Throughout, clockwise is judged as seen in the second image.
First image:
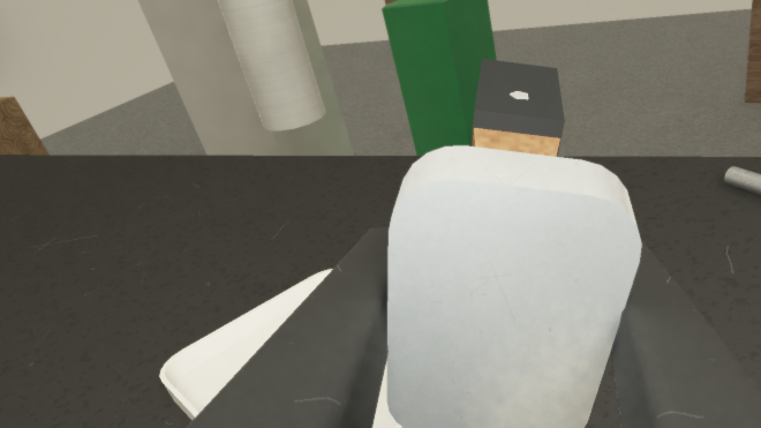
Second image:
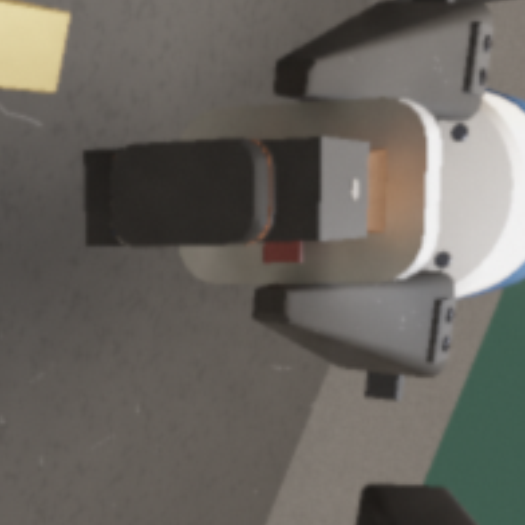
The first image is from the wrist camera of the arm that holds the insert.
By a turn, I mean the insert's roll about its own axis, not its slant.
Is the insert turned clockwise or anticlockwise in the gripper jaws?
Anticlockwise
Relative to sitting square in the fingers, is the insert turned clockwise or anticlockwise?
Anticlockwise
